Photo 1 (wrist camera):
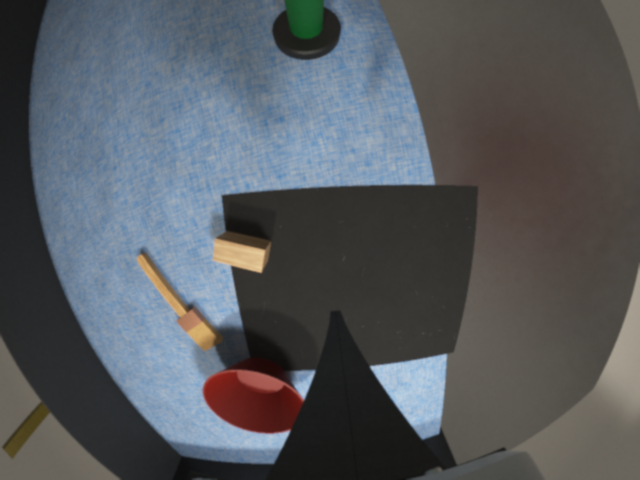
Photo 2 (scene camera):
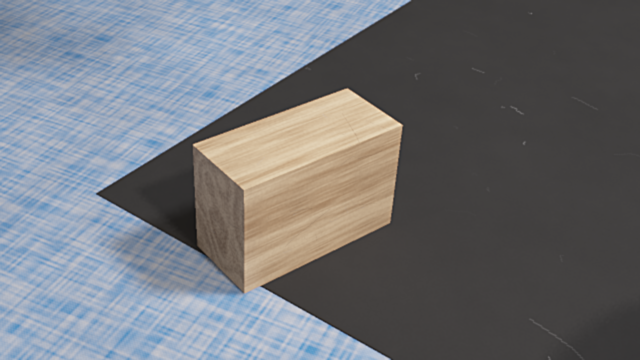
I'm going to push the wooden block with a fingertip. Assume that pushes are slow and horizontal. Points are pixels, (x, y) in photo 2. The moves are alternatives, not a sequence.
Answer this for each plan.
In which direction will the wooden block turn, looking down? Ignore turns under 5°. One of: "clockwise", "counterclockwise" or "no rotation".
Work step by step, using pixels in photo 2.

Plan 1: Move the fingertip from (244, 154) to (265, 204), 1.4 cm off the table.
Center of mass: (298, 186)
Looking along the push, its line passes 1.1 cm right of the center of mass.
Pushing on the right turns it counterclockwise.
Answer: counterclockwise

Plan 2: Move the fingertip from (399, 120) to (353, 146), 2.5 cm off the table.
Center of mass: (298, 186)
The line of the push goes through the center of mass.
That leaves almost no lever to turn it.
Answer: no rotation

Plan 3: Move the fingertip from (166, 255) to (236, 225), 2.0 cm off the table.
Center of mass: (298, 186)
Looking along the push, its line passes 0.4 cm right of the center of mass.
That leaves almost no lever to turn it.
Answer: no rotation

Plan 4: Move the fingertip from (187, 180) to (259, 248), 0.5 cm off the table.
Center of mass: (298, 186)
Looking along the push, its line passes 1.9 cm right of the center of mass.
Pushing on the right turns it counterclockwise.
Answer: counterclockwise

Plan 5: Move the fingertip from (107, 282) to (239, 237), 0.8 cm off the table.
Center of mass: (298, 186)
The line of the push goes through the center of mass.
That leaves almost no lever to turn it.
Answer: no rotation
